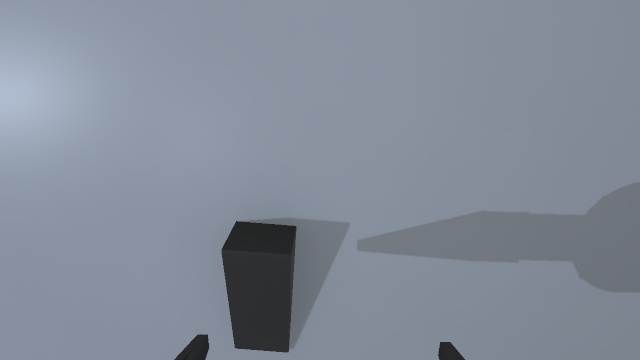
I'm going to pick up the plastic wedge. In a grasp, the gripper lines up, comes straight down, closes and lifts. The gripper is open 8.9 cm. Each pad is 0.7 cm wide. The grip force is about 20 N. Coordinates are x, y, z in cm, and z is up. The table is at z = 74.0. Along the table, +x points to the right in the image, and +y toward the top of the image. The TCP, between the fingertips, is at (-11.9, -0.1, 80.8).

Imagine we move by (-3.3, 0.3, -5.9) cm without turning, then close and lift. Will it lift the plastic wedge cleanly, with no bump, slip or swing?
Yes.

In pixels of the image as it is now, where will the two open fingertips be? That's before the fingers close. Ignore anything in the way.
(180, 253) and (347, 257)

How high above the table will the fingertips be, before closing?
0.8 cm

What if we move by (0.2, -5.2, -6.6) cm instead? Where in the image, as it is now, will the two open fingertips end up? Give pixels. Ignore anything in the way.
(253, 329) and (403, 334)

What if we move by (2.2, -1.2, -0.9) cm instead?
(270, 349) and (484, 356)

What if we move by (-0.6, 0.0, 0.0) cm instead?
(192, 340) and (422, 348)

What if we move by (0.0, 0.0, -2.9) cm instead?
(227, 294) and (422, 300)
